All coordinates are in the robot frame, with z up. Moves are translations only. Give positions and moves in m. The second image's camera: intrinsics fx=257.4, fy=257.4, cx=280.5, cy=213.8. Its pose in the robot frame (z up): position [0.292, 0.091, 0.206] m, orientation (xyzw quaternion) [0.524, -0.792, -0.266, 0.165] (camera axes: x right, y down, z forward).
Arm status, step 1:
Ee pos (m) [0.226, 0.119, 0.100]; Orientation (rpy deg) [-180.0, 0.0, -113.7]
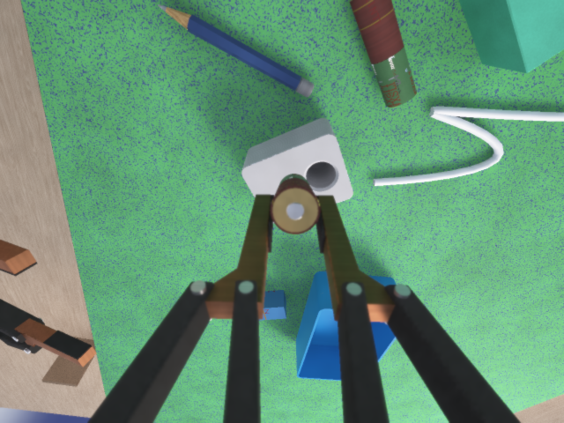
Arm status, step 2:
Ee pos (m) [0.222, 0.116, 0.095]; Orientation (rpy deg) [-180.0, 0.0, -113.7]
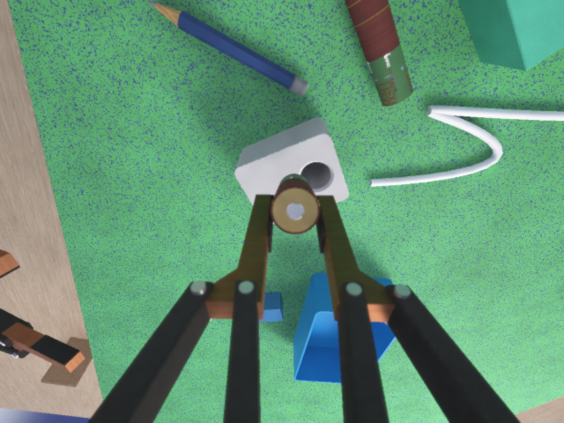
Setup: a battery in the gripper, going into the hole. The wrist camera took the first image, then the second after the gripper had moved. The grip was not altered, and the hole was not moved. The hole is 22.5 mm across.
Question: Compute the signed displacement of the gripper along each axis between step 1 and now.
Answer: [-0.004, -0.003, -0.005]

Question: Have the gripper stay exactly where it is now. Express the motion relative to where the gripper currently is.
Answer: [0.000, 0.000, 0.000]

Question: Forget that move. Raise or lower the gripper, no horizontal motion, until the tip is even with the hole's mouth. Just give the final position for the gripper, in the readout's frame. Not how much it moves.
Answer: [0.222, 0.116, 0.078]
